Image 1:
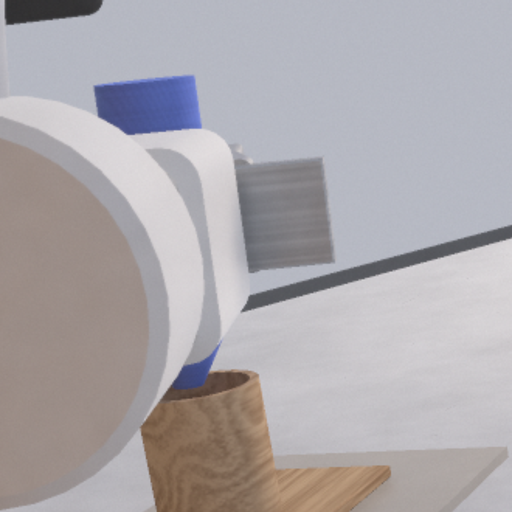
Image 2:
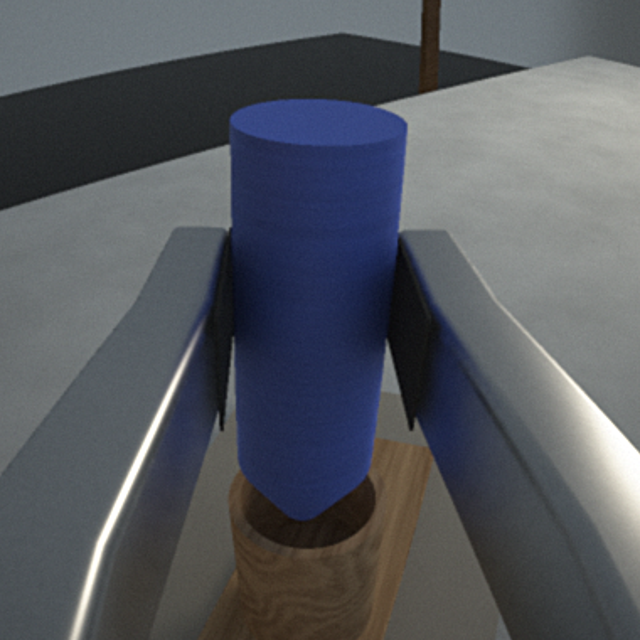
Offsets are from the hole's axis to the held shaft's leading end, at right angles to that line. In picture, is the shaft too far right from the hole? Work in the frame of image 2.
No

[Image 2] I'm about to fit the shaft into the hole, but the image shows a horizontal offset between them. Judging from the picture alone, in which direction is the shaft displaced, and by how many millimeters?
Left, 1 mm.

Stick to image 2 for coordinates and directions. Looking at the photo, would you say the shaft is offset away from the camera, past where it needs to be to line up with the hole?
No

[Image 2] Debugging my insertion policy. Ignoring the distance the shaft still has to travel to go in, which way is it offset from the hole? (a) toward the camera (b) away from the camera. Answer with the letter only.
a

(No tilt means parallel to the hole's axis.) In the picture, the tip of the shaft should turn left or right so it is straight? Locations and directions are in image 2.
right
